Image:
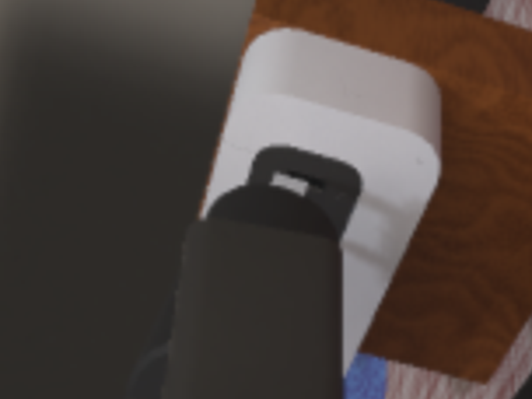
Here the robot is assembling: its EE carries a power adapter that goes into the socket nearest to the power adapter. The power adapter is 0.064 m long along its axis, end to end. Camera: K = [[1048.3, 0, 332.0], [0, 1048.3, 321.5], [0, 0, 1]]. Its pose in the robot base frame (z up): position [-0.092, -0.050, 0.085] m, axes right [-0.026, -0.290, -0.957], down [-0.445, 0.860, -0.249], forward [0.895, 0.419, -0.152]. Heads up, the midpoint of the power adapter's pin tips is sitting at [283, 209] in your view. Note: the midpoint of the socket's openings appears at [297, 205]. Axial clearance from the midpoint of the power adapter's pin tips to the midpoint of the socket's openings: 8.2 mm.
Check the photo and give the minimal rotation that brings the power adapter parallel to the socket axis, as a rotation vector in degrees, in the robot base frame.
[-2, -6, -10]
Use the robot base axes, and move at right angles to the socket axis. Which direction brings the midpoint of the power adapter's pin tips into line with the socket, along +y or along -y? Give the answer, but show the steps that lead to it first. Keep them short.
Move right ≈ 2.6 mm, along [-0.05, -0.12, -0.99]
Move farther from the camera ≈ 5.5 mm, along [0.36, 0.93, -0.13]
y: 2.6 × -0.12 + 5.5 × 0.93 = 4.8 mm
Answer: +y
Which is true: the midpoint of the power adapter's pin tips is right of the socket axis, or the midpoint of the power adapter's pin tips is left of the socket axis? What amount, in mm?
2.6 mm left
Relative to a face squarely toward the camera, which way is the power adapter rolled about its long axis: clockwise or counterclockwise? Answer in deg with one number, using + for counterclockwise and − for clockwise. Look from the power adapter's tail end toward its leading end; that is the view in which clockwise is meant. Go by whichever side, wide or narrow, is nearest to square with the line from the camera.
3
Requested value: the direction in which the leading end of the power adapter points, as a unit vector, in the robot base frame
[0.98, -0.18, -0.10]
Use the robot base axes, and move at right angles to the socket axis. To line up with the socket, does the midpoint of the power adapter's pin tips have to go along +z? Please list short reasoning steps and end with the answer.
Move right ≈ 2.6 mm, along [-0.05, -0.12, -0.99]
Move farther from the camera ≈ 5.5 mm, along [0.36, 0.93, -0.13]
z: 2.6 × -0.99 + 5.5 × -0.13 = -3.3 mm
Answer: No
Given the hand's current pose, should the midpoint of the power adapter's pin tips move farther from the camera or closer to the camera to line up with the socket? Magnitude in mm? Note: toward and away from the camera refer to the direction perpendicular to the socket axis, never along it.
5.5 mm farther
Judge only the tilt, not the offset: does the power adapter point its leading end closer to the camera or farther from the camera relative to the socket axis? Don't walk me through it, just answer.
Farther
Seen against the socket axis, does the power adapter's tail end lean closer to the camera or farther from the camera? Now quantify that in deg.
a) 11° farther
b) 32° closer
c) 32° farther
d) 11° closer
d
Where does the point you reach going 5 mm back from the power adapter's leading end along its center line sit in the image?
[278, 222]
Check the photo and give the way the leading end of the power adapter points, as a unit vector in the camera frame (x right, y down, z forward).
[0.13, -0.57, 0.81]
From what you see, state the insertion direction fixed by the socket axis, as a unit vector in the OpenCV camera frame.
[0.08, -0.72, 0.68]
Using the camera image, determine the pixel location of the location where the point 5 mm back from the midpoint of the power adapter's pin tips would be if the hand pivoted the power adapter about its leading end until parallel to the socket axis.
[280, 226]
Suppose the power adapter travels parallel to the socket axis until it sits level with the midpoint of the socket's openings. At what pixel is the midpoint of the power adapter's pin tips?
[288, 181]
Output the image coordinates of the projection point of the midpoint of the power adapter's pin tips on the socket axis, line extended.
[293, 233]
